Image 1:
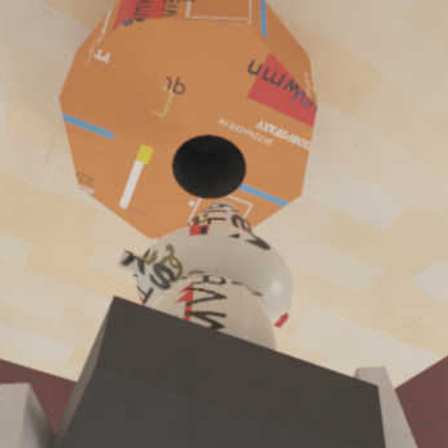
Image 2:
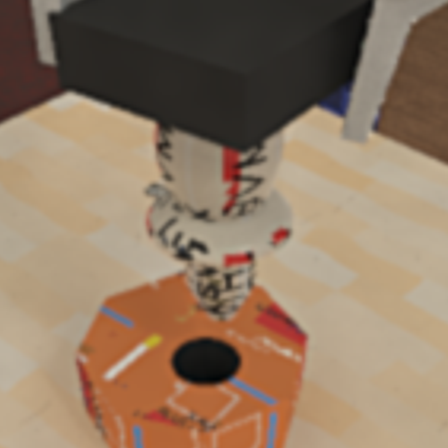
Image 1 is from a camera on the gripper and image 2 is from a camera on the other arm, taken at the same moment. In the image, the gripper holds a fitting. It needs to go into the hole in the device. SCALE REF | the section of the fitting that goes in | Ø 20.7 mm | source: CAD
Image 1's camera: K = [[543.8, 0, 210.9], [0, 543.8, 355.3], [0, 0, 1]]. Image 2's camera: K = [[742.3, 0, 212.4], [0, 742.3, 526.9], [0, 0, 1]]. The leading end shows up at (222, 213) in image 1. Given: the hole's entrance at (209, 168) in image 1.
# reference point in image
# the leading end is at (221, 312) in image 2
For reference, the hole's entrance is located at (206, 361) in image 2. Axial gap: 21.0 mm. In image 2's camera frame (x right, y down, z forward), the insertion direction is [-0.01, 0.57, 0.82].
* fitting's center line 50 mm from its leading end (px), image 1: (207, 347)
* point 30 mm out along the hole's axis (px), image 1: (204, 234)
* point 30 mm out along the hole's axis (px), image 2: (206, 285)
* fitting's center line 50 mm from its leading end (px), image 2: (219, 148)
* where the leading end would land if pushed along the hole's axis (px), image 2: (220, 363)
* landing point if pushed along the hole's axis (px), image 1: (224, 169)
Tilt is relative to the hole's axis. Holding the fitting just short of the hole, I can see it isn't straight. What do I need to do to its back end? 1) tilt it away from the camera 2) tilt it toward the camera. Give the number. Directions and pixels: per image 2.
2
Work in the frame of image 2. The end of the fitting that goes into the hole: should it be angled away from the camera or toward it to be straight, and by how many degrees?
Away from the camera, 2°
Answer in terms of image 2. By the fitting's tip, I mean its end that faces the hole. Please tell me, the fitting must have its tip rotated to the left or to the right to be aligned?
To the left.
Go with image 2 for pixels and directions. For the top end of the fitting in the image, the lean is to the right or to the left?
left
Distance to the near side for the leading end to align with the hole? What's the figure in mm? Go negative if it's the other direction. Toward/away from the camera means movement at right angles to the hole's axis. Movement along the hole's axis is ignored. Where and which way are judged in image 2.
-1
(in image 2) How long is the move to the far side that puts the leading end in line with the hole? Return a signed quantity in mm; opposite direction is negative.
1
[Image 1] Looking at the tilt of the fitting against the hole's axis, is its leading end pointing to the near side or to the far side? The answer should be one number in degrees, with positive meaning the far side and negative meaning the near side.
2
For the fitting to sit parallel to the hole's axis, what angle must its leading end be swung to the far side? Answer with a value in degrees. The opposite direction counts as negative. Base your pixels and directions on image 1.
-2
